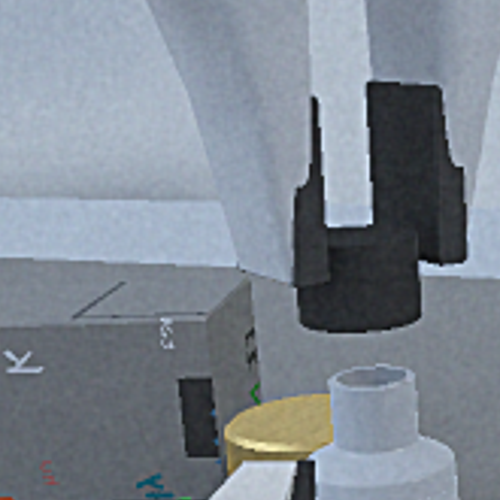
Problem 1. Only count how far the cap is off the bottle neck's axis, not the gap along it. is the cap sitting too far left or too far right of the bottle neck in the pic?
too far left
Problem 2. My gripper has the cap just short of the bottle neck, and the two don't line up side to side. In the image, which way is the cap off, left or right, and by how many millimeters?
Left, 1 mm
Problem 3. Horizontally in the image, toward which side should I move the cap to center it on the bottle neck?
The right.
